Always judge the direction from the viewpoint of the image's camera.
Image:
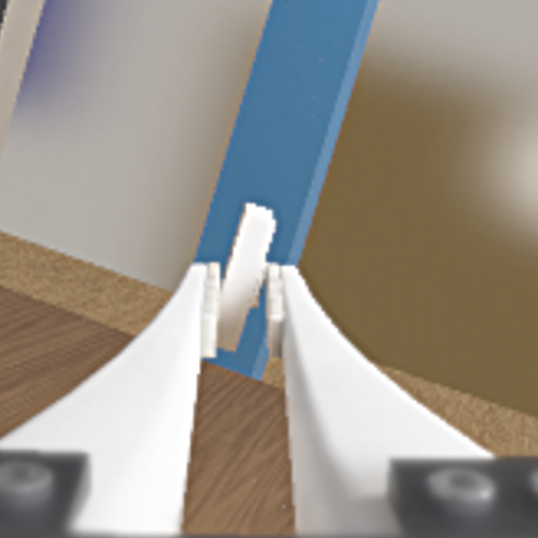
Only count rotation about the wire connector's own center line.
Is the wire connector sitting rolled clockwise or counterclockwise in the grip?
clockwise
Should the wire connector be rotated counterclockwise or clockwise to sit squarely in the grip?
counterclockwise
